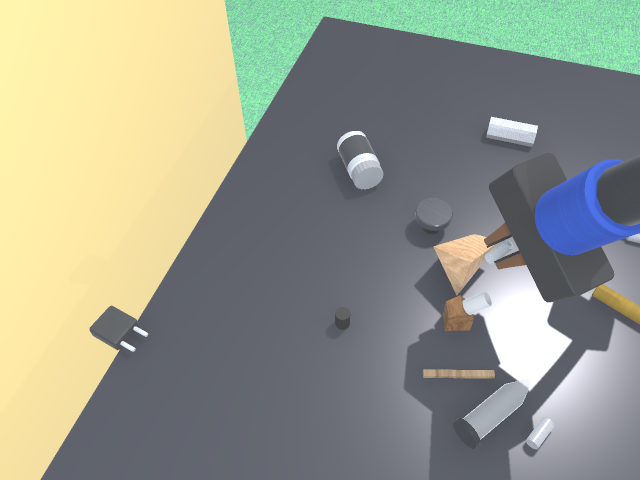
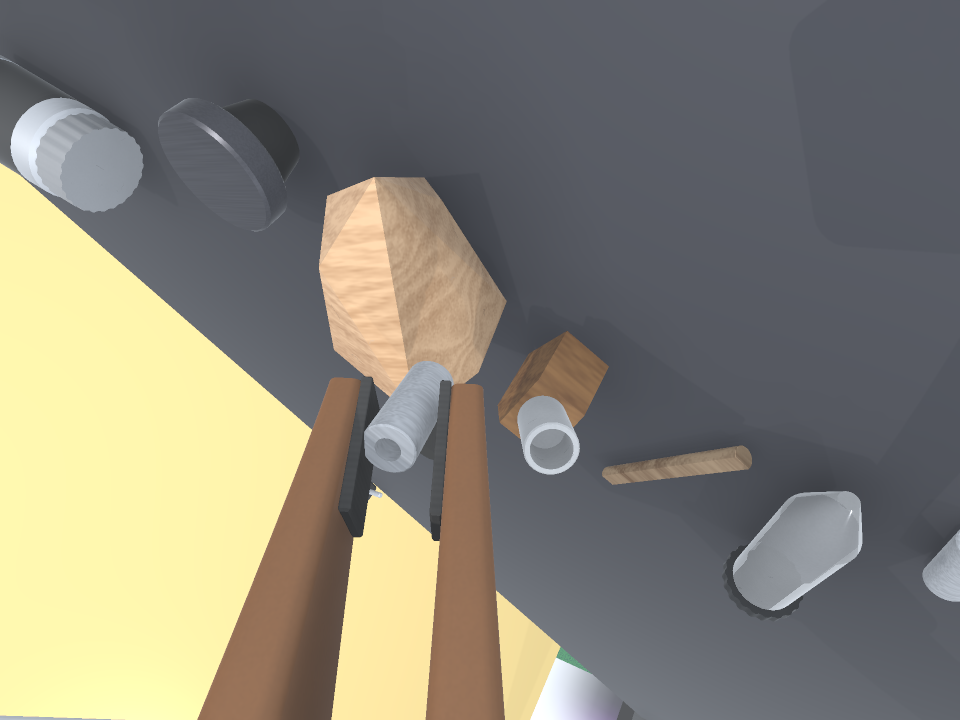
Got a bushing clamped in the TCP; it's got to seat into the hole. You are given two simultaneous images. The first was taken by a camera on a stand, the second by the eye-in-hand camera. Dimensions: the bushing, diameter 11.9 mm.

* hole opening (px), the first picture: (487, 298)
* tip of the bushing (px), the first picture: (489, 259)
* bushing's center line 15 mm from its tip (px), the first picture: (499, 251)
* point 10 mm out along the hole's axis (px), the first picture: (497, 295)
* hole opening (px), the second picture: (551, 449)
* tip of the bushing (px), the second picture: (430, 382)
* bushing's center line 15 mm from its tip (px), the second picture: (409, 415)
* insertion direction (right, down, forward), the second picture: [0.00, -0.26, 0.97]
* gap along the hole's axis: 11.1 mm
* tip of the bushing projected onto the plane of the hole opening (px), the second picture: (434, 370)
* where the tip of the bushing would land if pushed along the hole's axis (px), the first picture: (479, 264)
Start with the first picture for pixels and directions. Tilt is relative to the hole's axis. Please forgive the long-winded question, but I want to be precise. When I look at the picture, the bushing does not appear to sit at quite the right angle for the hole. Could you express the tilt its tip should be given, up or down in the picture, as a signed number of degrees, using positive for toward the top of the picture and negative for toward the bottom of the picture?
+12°
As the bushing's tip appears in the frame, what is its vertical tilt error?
Tip tilted down
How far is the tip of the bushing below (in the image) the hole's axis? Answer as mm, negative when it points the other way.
-34.0
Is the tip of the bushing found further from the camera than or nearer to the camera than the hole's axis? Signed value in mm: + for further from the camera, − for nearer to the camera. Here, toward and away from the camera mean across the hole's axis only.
19.9
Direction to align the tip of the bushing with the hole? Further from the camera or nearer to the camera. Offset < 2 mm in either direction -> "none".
nearer
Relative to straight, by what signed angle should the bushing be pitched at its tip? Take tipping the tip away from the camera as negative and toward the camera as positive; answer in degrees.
+14°
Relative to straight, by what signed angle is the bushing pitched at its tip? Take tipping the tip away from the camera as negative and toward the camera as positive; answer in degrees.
-14°
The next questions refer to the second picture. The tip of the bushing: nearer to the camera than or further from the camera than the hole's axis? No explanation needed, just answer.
nearer
